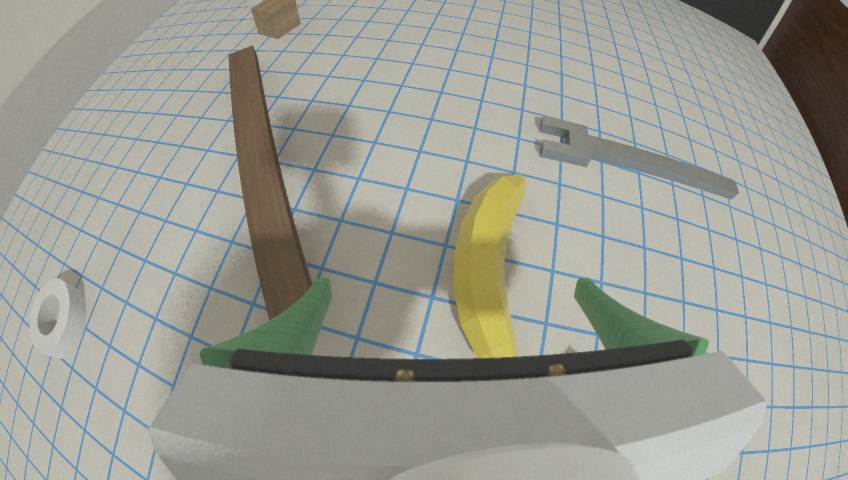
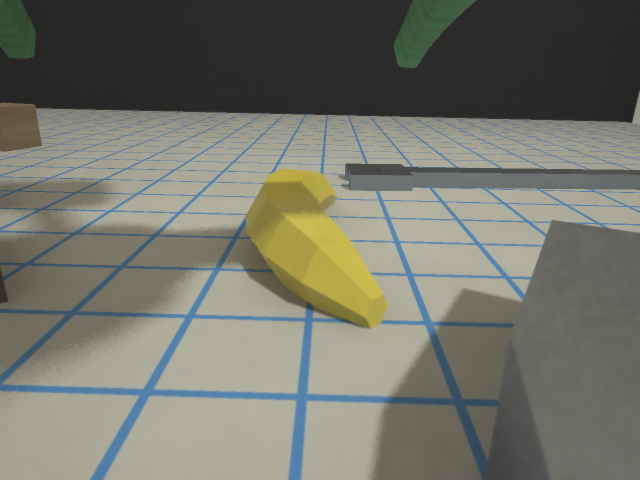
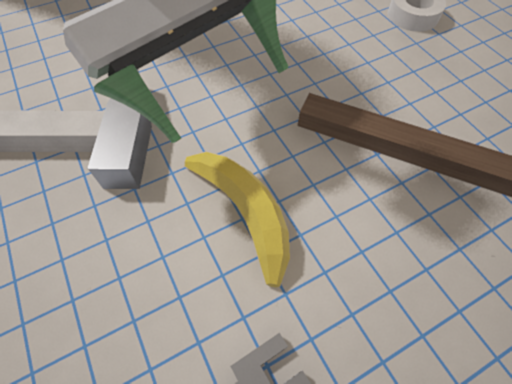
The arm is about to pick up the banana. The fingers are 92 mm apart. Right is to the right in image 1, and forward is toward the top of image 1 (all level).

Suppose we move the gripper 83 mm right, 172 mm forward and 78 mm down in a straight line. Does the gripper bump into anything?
Yes
